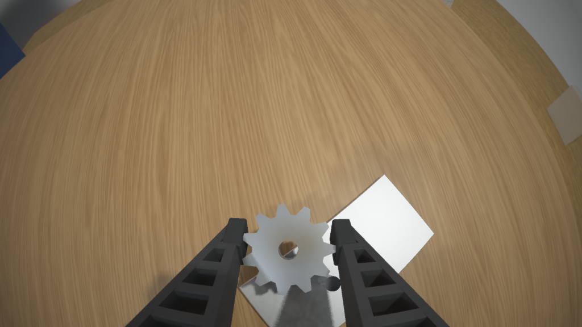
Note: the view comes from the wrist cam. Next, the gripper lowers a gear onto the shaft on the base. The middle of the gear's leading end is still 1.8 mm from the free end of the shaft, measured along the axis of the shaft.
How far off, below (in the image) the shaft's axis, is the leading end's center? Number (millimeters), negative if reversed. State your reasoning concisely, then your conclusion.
Leading end at (288, 249), shaft at (332, 283)
Gap along the axis ≈ 1.8 mm
Pushed straight on, it lands at (288, 249)
Its miss has a component of 35.6 px up in the image
Scale that way ≈ 2.41 px/mm
Offset = 35.6 / 2.41 = 14.8 mm
=> -14.8
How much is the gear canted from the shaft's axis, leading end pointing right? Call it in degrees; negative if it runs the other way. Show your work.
Leading end at (288, 249)
10 mm back along its center line: (288, 250)
If it were straight, that would be at (288, 247)
The difference has a component of 0.7 px left
At about 2.81 px/mm, that's 0.7 / 2.81 = 0.2 mm
Its rear end leans asin(0.2 / 10) = 1° that way, so its leading end points right
=> 1
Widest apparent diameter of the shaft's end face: 16 px
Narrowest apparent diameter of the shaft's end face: 15 px
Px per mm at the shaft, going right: 2.4
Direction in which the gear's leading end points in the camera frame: [0.02, 0.31, 0.95]
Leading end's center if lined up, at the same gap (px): (333, 284)
